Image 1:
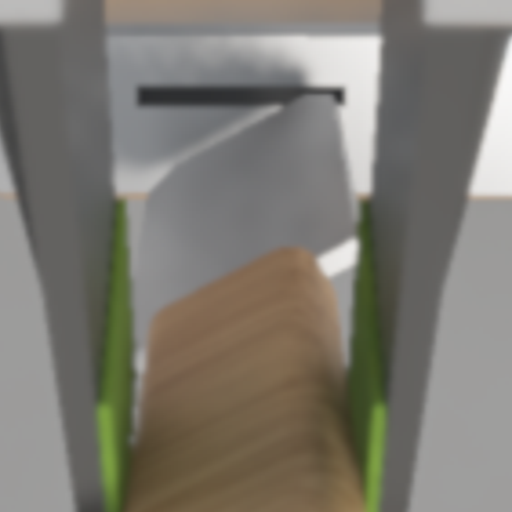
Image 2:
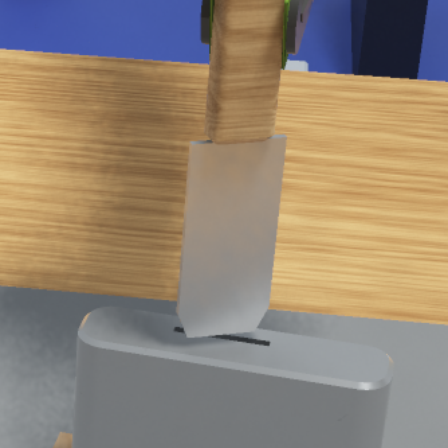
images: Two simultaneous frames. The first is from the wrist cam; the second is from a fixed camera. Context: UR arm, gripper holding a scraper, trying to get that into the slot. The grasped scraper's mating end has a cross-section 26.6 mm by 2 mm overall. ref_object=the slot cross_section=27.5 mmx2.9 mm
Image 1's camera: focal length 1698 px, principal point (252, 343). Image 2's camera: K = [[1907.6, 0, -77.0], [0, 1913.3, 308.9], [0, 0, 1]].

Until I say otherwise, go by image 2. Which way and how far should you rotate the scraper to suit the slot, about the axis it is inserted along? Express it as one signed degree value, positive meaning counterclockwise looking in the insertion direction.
-29°
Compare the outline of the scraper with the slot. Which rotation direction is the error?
Counterclockwise
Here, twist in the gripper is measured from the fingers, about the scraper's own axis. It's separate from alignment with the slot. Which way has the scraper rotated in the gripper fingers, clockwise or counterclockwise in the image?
Counterclockwise
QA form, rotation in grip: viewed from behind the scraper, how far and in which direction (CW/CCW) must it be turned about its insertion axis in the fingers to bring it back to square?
29° CW
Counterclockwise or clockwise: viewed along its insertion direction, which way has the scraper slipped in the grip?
It has slipped counterclockwise in the grip.
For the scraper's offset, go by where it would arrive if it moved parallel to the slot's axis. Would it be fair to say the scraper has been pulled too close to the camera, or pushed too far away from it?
pulled
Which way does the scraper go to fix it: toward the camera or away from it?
Away from the camera, 4.1 mm.
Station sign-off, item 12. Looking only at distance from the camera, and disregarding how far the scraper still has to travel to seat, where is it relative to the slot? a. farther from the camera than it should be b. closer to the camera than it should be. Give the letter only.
b
